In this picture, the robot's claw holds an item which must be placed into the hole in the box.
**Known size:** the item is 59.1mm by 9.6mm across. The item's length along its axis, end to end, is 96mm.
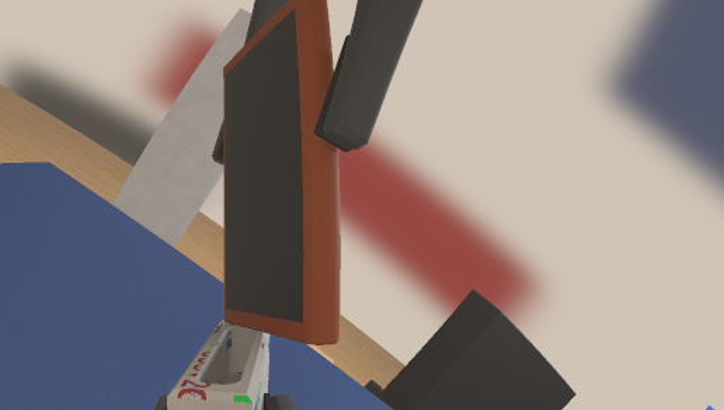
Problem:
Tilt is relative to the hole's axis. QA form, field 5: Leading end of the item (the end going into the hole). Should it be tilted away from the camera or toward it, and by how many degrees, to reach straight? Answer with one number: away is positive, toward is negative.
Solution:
7.3°
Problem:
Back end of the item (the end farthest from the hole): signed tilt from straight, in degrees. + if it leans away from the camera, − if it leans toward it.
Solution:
7.3°
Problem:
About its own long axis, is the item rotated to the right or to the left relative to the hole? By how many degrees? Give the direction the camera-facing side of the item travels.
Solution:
Right, 30.8°
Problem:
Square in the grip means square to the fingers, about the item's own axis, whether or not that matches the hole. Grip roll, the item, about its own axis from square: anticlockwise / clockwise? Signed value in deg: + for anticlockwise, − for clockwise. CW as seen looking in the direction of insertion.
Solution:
-0.3
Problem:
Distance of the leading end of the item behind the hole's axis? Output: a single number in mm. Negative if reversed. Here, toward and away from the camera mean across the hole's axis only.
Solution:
5
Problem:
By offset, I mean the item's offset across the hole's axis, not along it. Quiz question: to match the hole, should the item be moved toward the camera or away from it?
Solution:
Toward it
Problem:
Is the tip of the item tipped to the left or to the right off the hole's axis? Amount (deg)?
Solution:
Right, 1.1°
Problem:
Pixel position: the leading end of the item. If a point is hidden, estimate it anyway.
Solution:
[271, 330]
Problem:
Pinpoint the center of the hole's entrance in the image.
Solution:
[233, 346]
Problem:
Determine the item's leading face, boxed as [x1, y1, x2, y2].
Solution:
[227, 321, 335, 345]
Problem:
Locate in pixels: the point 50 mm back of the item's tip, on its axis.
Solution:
[271, 164]
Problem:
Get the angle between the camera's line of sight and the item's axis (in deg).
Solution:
82.7°
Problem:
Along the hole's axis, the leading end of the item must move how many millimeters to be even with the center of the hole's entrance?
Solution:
4 mm
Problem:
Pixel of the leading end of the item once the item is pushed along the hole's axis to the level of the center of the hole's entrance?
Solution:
[271, 342]
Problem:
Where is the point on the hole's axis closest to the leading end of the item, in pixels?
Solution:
[233, 333]
